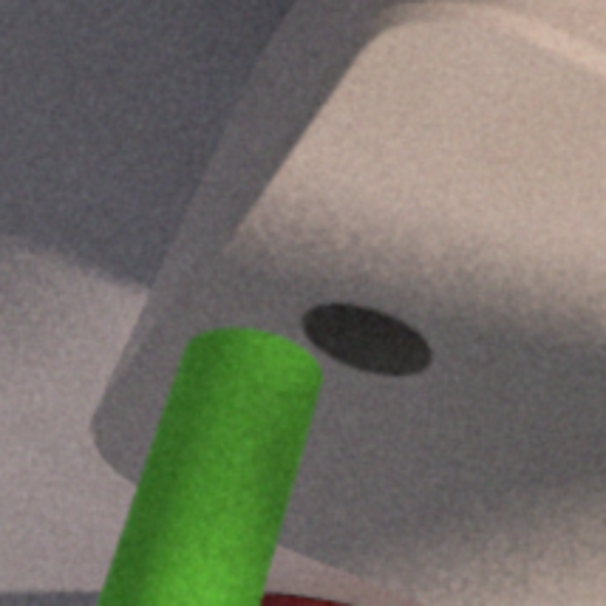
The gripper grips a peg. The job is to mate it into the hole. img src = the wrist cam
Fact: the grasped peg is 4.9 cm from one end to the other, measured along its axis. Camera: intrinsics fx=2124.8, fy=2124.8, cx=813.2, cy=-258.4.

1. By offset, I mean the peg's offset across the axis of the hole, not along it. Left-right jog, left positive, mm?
-4.6 mm

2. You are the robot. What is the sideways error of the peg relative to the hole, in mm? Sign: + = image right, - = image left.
-4.6 mm

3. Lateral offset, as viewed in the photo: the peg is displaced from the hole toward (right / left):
Left

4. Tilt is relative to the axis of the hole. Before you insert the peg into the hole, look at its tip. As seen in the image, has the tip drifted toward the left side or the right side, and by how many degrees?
The left side, 5 degrees

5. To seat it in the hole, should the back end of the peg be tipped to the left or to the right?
left

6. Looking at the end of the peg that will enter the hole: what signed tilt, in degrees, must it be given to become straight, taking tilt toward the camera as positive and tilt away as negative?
6°

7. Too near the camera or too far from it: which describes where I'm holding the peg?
Too near the camera.

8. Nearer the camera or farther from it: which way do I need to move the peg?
Farther from it.
